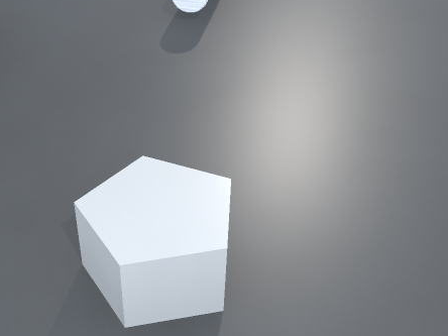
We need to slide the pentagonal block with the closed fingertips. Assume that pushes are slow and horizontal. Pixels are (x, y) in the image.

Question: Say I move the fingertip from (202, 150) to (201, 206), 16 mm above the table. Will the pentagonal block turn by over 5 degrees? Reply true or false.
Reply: true
